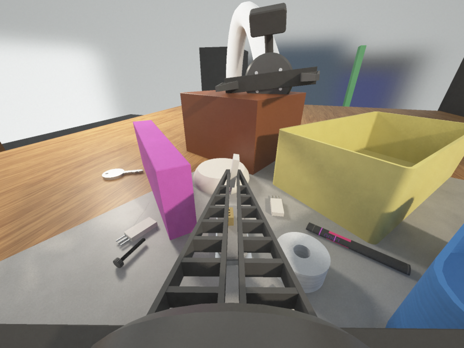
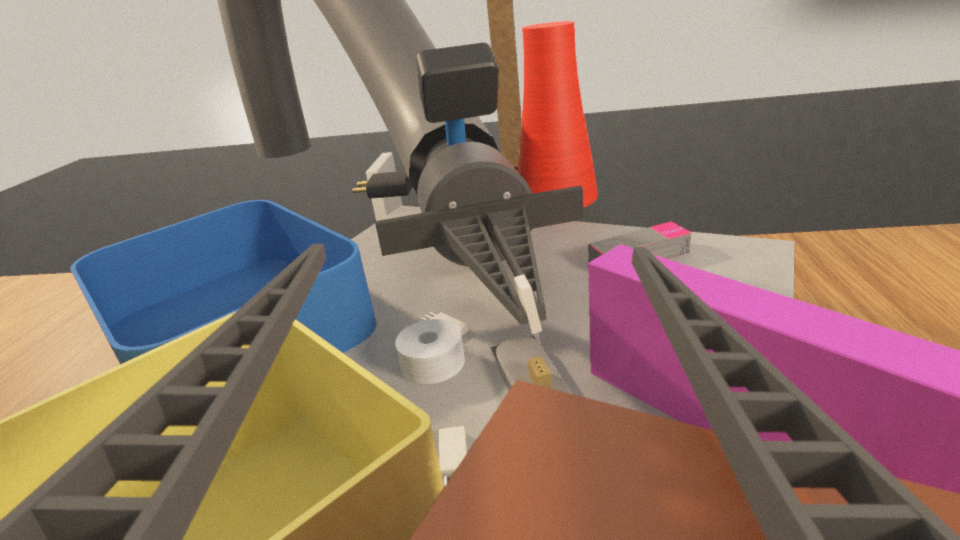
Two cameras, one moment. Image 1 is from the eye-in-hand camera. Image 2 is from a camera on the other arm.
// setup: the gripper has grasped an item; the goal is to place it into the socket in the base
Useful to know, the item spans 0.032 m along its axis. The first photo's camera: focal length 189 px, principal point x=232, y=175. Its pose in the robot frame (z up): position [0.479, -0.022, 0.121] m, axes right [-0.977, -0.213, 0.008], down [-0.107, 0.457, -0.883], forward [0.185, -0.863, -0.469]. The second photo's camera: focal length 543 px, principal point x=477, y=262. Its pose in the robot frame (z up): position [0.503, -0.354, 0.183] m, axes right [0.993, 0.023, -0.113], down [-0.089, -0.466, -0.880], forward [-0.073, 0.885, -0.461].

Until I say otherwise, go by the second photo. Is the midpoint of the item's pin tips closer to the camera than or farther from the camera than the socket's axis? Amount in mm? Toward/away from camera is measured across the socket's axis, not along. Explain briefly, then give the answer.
The second photo: tip at x=537, y=339, socket at x=539, y=366
The first photo: tip at x=230, y=191, socket at x=229, y=212
Let g be the gap along the axis, d the offset away from the second photo's camera, and s the offset to the right in the second photo
s ≈ 0.1 mm
In the second photo it looks 12.1 mm out along the axis: 0.78 g + 0.63 d = 12.1
In the first photo it looks 16.8 mm out along the axis: 0.78 g - 0.61 d + 0.16 s = 16.8
Solving: g = 18.6 mm, d = -3.8 mm
So: 3.8 mm closer

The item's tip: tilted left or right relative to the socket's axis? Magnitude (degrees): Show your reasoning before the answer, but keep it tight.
Tip at x=537, y=339
30 mm back along its center line: x=523, y=285
If it were straight, that would be at x=533, y=282
The difference has a component of 10.0 px left
At about 2.33 px/mm, that's 10.0 / 2.33 = 4.3 mm
Its tail end leans asin(4.3 / 30) = 8° that way, so its tip points right
So: 8 degrees right
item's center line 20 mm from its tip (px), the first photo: x=234, y=170
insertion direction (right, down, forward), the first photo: [-0.01, 0.88, 0.47]
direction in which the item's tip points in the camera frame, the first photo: [-0.16, 0.87, 0.46]
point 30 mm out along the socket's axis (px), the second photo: x=535, y=313
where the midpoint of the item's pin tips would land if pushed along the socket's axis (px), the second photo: x=539, y=371
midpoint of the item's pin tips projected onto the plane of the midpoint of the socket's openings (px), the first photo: x=230, y=209
